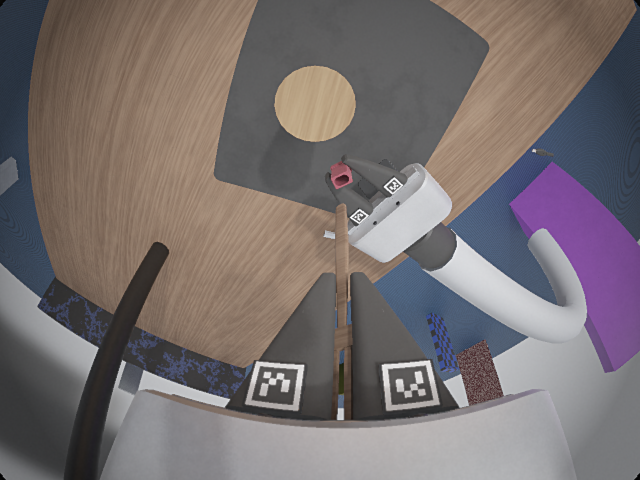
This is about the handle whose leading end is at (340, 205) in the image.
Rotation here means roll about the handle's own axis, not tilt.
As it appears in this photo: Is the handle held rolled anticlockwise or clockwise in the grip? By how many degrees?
26 degrees anticlockwise
